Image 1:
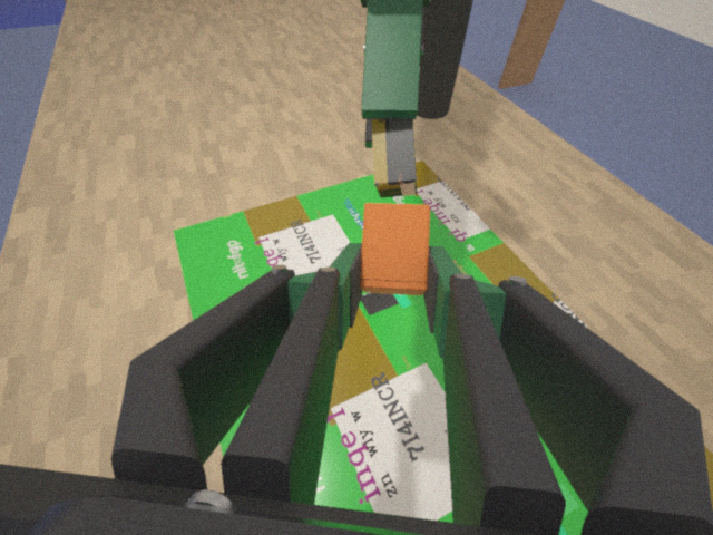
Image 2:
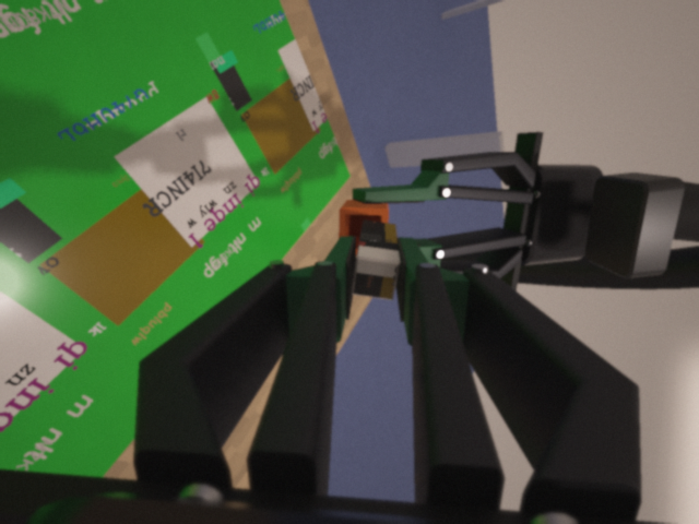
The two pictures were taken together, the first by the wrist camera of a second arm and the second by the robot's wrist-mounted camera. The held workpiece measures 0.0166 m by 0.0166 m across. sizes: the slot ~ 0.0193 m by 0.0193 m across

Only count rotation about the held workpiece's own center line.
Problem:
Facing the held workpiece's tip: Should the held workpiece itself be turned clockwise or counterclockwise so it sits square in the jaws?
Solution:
clockwise
